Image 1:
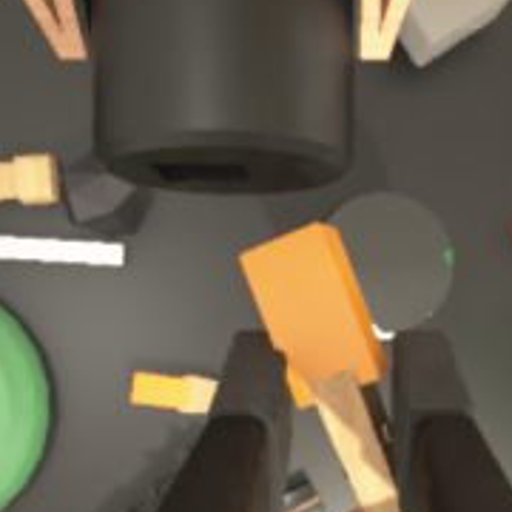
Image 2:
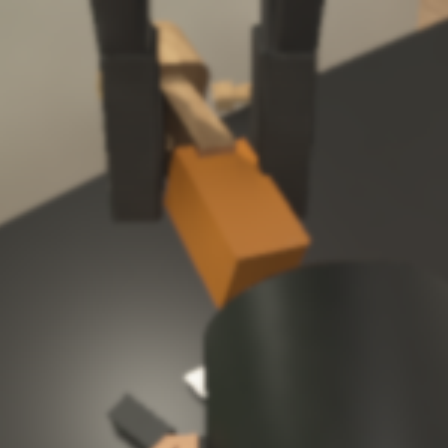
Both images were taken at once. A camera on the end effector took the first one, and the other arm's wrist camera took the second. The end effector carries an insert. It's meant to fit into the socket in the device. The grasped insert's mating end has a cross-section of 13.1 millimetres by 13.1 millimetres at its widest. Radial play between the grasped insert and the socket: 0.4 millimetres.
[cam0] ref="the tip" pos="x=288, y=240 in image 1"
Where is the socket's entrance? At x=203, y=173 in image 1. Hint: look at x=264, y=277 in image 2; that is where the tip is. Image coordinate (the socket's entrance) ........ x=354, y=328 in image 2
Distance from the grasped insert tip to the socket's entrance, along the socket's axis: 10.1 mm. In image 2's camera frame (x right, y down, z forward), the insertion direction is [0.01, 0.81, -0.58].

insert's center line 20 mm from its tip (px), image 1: x=335, y=361
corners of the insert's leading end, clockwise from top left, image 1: x=241, y=254, x=317, y=222, x=332, y=227, x=263, y=257
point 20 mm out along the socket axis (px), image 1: x=204, y=304
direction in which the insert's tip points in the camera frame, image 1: [-0.36, -0.93, -0.03]
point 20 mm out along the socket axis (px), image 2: x=337, y=224
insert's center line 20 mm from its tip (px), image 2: x=213, y=189
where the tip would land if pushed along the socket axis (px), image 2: x=269, y=332
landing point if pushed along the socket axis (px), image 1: x=288, y=174

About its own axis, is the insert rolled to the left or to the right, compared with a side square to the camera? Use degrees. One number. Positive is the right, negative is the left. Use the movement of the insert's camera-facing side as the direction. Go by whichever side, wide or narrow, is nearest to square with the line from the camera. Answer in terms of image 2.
32

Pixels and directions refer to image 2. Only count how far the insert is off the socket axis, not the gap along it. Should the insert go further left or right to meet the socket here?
right

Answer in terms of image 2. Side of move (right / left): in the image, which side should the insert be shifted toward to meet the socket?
Right

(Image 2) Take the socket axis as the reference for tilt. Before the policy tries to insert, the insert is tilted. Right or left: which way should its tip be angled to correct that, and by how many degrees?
Left, 21 degrees

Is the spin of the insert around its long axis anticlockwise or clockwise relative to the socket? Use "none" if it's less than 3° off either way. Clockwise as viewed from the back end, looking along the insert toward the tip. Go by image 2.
anticlockwise

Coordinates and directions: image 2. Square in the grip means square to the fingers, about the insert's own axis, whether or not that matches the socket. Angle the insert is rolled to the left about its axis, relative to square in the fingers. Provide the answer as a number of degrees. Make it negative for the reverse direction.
-11
